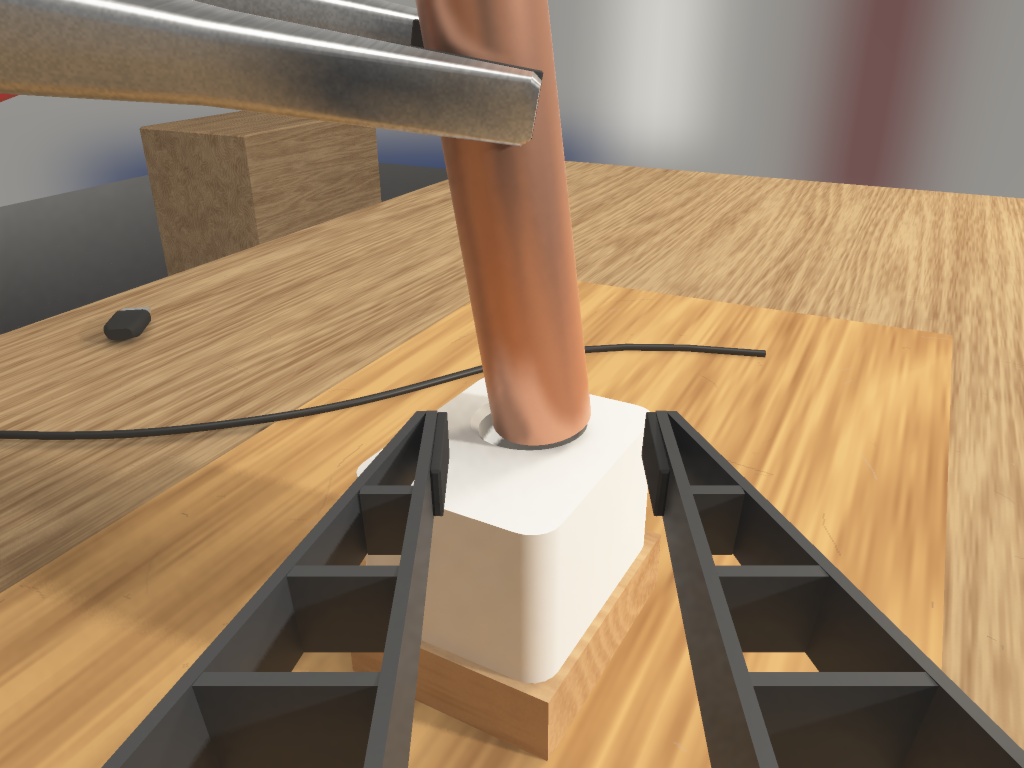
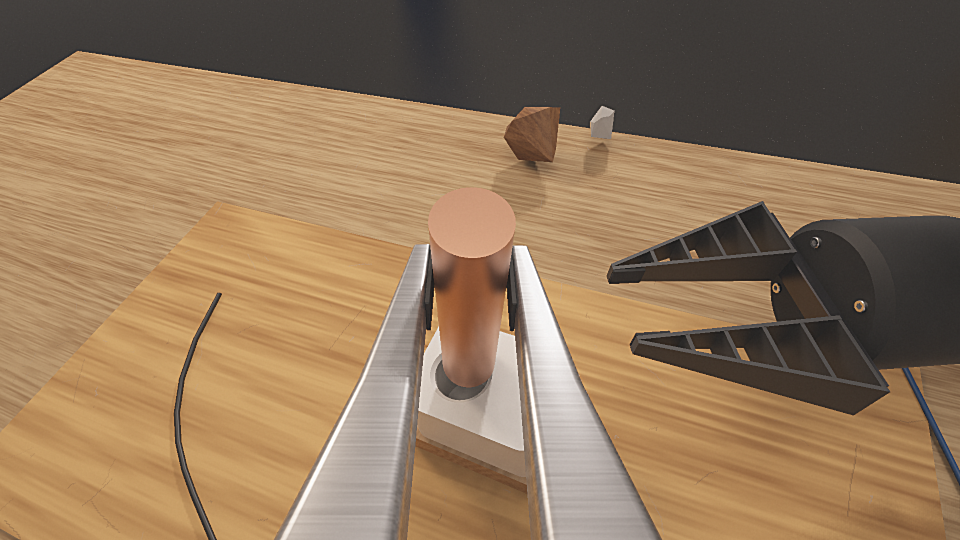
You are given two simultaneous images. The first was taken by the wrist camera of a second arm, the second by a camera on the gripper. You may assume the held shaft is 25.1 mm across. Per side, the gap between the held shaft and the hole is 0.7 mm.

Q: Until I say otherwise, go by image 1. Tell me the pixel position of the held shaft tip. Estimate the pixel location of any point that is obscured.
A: (541, 415)
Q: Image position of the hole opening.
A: (529, 420)
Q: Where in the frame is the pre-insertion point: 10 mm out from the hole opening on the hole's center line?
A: (529, 386)
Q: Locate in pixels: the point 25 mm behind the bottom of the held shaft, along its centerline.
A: (529, 329)
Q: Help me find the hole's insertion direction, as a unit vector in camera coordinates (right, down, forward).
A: [0.01, 0.91, 0.42]
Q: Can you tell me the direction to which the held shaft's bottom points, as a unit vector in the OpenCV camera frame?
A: [0.14, 0.85, 0.51]
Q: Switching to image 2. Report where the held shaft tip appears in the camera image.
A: (468, 361)
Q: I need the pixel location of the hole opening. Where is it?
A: (461, 372)
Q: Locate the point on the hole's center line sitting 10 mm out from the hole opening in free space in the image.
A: (458, 362)
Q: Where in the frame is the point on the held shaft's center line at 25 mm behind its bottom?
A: (469, 341)
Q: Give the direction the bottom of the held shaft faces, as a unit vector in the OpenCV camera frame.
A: [-0.03, 0.52, 0.86]
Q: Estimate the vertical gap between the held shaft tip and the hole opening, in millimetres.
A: 3.8 mm
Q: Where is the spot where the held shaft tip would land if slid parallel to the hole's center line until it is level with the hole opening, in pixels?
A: (469, 365)
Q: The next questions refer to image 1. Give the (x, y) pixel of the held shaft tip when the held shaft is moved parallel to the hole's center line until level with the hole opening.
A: (541, 429)
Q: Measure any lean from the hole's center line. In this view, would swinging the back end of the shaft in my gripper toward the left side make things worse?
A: Yes
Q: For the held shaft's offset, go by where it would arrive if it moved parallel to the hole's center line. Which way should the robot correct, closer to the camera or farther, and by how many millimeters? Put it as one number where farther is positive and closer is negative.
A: +4.3 mm
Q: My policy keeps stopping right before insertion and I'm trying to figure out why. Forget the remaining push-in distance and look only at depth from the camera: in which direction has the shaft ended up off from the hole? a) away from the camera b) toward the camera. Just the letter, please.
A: b
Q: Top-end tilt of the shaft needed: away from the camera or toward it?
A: The top end needs tilting 6° away from the camera.
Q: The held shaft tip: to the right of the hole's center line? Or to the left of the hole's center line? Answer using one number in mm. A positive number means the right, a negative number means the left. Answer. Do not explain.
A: 3.2
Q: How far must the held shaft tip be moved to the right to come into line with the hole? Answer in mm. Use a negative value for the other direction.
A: -3.2
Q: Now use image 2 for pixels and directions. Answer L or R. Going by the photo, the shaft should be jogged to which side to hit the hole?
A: L
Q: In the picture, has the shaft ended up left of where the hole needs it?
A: No
